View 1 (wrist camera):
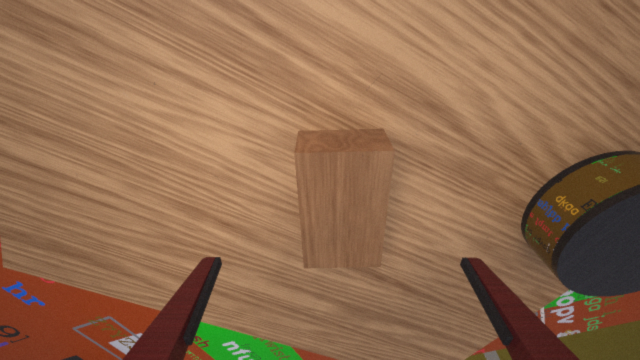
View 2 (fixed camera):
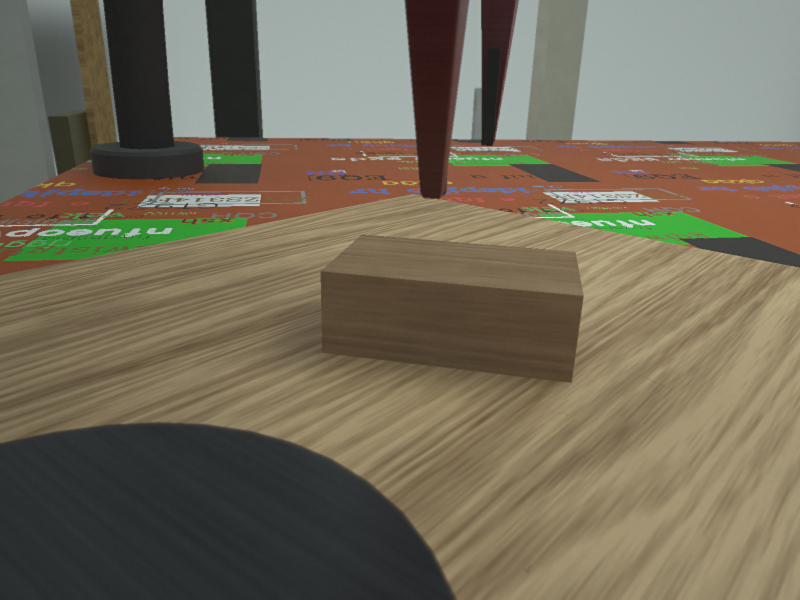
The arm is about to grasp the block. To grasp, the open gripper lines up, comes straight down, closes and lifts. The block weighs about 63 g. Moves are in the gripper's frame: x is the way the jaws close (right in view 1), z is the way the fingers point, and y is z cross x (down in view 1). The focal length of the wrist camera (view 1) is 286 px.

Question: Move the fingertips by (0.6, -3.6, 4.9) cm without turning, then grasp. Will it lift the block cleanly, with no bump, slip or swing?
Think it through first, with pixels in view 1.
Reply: Open fingertips: (247, 141) and (450, 141)
Their height above the table: 1.0 cm
Way in: clear.
The fingers overlap it by 1.8 cm from their tips.
Width at the pads: 4.7 cm
Once gripped, the pads press on it head-on.
Weight: about 63 g
Center of mass: (341, 202), 3.9 cm horizontally from the middle of where it's gripped
The pads can hold that.
Answer: Yes

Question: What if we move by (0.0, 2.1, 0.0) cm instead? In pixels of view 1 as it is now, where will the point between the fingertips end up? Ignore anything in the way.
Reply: (339, 290)

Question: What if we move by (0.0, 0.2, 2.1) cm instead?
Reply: (338, 231)

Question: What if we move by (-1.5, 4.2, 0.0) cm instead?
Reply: (309, 316)

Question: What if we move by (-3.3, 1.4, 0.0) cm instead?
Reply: (269, 281)

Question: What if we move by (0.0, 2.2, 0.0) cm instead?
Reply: (339, 292)

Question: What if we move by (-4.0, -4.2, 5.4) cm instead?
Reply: (263, 127)
